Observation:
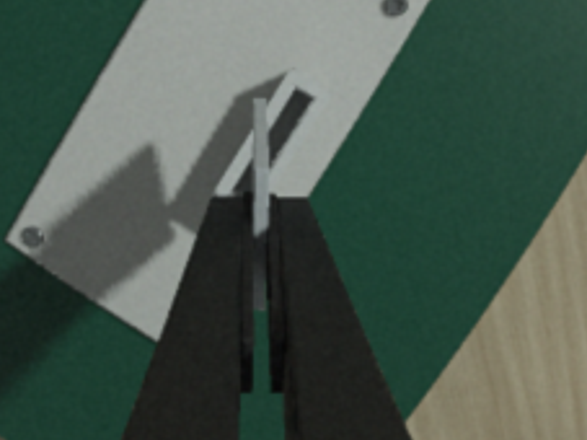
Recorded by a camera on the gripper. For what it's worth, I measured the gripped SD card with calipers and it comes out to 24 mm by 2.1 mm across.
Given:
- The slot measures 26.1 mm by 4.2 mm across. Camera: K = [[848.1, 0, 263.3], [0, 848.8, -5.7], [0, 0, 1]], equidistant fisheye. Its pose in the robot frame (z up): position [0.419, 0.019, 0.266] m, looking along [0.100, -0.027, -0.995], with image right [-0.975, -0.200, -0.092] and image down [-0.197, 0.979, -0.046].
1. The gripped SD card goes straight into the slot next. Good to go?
Not yet. Swing the gripped SD card's back end 6 degrees left and 15 degrees up in the image, pivoting on its leading end. Turn it 29 degrees clockwise, as seen from its back end. Shift the gripped SD card 0.9 mm right. Then push it straight in.
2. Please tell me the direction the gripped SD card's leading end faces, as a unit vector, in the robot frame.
[0.15, -0.22, -0.96]
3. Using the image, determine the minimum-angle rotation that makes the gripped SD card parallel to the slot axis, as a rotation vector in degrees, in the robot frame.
[13, 9, 0]
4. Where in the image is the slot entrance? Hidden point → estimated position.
(269, 149)
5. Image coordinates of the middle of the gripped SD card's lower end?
(258, 159)
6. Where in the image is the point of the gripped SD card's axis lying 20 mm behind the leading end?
(259, 208)
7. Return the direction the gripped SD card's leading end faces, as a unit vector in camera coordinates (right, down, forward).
[-0.01, -0.21, 0.98]
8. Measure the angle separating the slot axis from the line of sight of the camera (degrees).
9 degrees
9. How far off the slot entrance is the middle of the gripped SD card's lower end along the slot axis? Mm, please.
Hard to tell when looking along the axis: roughly 0 to 16 mm. A side view would settle it.
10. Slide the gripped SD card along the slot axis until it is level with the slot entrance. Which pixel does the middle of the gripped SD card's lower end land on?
(264, 150)
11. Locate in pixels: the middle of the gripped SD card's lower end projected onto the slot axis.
(263, 158)
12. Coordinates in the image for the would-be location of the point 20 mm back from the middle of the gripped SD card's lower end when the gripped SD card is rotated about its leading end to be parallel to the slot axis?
(245, 178)
